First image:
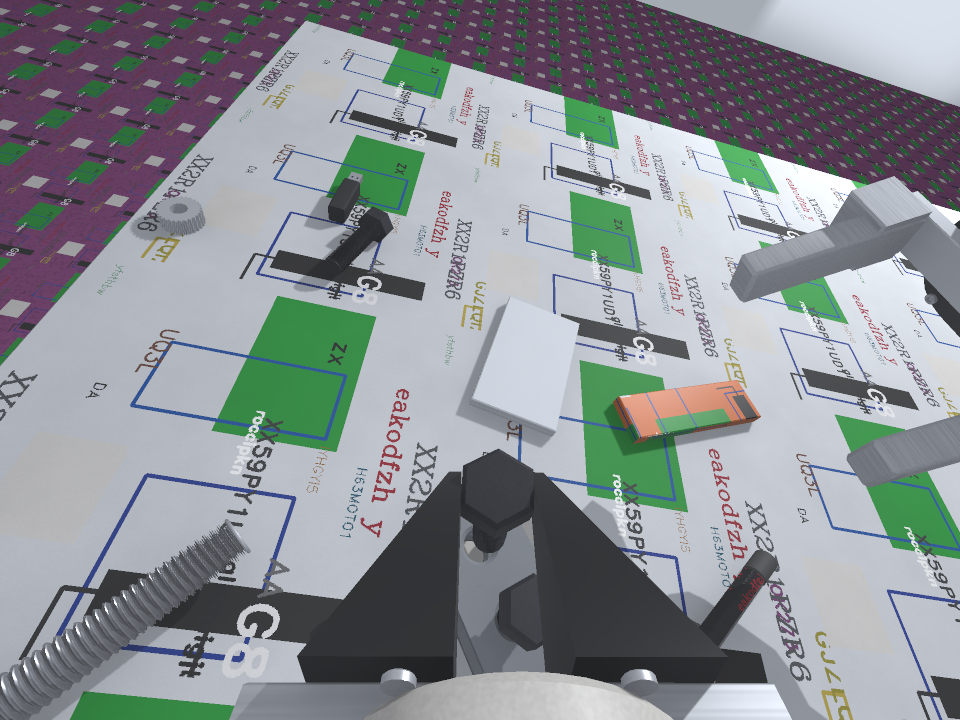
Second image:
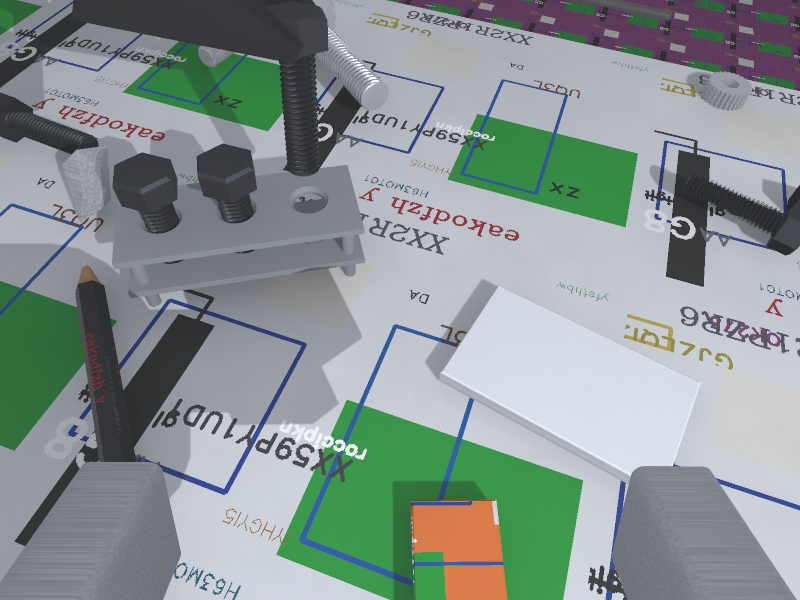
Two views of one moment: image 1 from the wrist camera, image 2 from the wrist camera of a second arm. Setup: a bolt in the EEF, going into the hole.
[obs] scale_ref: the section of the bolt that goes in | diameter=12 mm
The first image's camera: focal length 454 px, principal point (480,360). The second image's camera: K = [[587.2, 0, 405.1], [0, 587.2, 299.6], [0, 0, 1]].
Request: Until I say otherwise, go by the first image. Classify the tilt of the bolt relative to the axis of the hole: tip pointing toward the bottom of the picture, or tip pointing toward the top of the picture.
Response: Up
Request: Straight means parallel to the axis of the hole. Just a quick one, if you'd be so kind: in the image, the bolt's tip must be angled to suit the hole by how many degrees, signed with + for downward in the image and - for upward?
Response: +2°
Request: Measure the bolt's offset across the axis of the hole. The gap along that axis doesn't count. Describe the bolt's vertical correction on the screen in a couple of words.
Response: Move it up
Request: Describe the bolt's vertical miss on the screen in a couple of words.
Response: Too far down
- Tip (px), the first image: (488,536)
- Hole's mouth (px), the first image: (479,544)
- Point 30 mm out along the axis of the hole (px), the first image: (500,522)
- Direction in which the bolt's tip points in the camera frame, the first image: [-0.03, 0.56, 0.83]
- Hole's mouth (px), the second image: (308,199)
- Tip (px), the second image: (303,168)
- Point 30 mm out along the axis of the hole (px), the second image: (301,136)
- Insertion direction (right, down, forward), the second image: [-0.04, 0.60, 0.80]
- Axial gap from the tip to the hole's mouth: 15 mm
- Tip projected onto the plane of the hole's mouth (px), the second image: (307,198)
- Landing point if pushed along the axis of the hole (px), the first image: (479,546)
